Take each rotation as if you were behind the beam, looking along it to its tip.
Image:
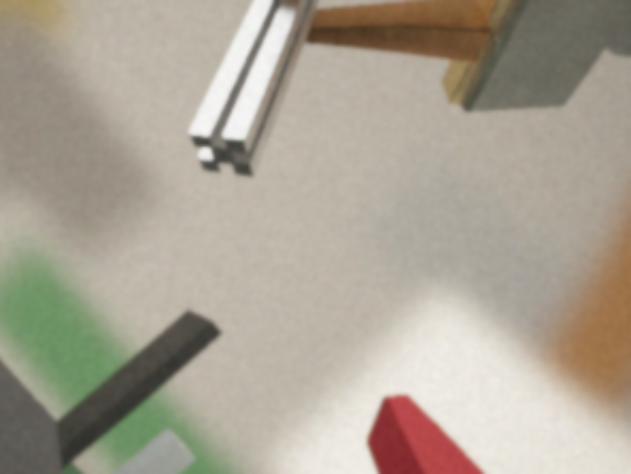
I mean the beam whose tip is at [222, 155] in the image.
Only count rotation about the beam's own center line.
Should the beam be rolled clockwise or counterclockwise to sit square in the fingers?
counterclockwise
